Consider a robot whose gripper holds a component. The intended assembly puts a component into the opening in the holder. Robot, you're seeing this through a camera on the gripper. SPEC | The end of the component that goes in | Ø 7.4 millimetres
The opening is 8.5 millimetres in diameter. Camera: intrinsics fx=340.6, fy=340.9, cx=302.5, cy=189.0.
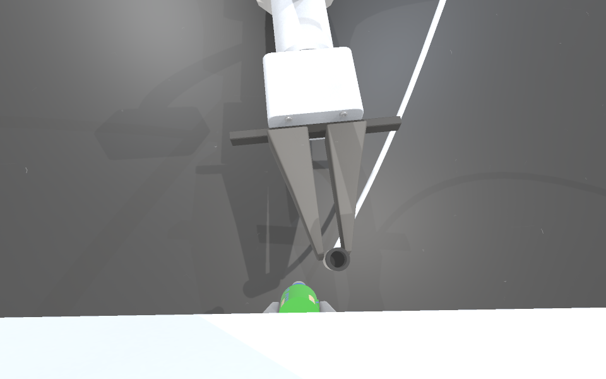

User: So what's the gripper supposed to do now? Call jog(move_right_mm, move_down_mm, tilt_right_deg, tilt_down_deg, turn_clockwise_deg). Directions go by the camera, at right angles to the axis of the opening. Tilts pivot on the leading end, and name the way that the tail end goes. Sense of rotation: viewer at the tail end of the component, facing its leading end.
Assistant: jog(19.8, -13.9, 0, -11, 0)
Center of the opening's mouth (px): [338, 259]
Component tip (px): [298, 288]
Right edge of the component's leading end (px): [306, 288]
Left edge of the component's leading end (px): [291, 288]
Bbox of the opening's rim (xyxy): [330, 250, 346, 267]
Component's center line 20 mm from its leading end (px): [298, 301]
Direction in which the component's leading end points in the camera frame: [-0.01, 0.01, 1.00]
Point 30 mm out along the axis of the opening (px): [347, 258]
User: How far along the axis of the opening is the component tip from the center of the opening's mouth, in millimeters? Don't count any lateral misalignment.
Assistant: Hard to tell when looking along the axis: about 0 to 7 mm. A look from the side would help.
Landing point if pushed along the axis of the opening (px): [298, 288]
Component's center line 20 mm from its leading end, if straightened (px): [299, 291]
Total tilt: 11°
